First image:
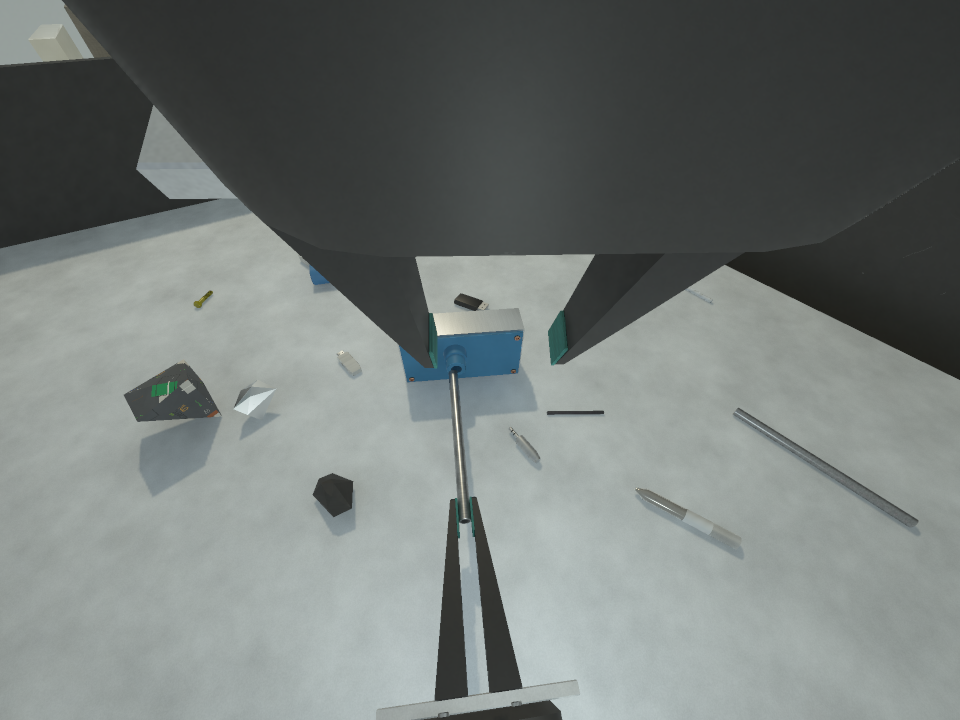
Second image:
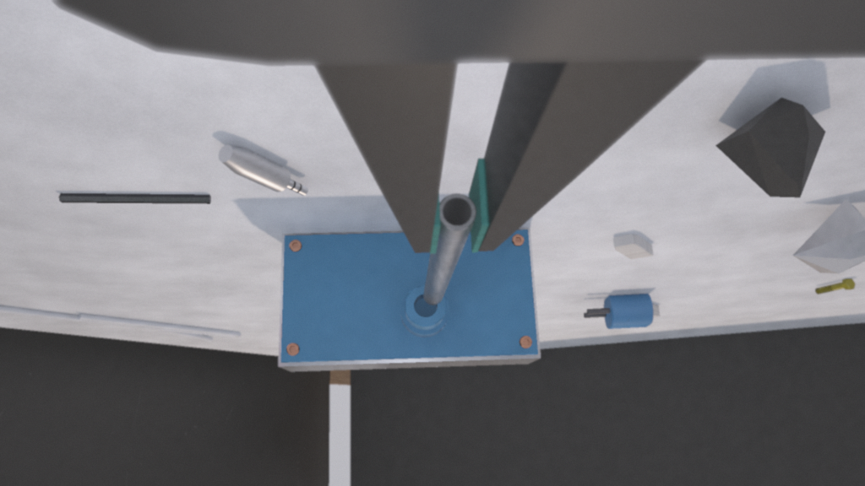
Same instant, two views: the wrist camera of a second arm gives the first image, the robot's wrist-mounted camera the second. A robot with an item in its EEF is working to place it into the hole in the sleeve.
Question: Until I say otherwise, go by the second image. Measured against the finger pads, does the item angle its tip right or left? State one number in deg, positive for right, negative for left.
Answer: +0.1

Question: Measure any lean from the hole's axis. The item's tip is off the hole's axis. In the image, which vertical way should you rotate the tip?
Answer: Down

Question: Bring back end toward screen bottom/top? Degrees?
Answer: Toward screen top, 3.3°

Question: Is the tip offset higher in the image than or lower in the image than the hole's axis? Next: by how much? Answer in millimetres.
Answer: 4.3 mm higher

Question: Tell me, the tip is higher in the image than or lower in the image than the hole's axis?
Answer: Higher
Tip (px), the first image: [453, 372]
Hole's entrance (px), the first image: [456, 369]
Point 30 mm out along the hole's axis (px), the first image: [458, 395]
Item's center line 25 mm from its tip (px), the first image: [454, 393]
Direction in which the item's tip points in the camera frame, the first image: [-0.11, -0.69, 0.71]
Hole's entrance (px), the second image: [425, 305]
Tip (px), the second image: [433, 295]
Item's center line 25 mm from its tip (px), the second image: [435, 287]
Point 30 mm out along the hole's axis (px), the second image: [427, 291]
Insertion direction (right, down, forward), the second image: [-0.03, 0.27, 0.96]
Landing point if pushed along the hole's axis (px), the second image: [433, 295]
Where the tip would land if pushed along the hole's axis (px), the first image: [453, 372]

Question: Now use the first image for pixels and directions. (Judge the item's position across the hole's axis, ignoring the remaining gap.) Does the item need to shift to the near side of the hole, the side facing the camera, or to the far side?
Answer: near
